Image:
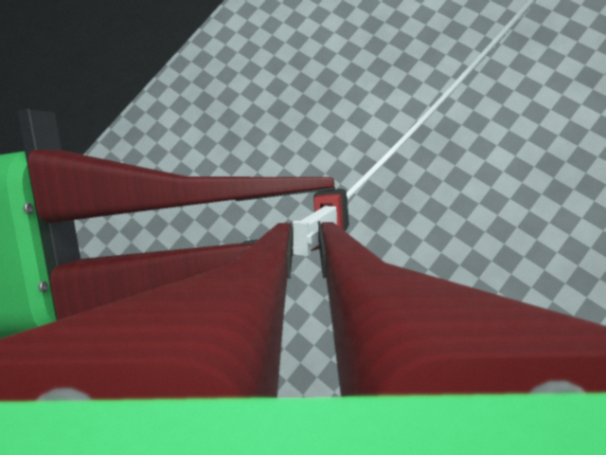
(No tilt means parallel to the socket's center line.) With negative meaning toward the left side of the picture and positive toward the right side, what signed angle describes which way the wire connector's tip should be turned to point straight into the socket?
-16°
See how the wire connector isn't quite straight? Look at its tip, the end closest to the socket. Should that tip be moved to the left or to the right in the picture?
Left
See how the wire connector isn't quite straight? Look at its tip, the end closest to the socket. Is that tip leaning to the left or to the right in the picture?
Right
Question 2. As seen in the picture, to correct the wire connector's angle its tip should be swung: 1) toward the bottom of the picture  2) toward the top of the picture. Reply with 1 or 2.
1
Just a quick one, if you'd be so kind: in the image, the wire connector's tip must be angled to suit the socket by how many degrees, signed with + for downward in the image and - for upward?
+8°
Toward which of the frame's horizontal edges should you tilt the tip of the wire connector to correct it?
Toward the bottom edge
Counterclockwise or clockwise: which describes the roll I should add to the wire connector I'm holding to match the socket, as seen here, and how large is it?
Counterclockwise, 5°.
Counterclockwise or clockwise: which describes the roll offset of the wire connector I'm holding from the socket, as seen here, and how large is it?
Clockwise, 5°.
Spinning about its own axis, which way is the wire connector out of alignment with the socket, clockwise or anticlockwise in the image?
It's out clockwise.
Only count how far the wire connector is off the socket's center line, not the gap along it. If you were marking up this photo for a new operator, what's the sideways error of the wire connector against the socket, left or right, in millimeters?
Right, 2.5 mm
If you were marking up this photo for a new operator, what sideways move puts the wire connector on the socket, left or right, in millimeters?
Left, 2.5 mm
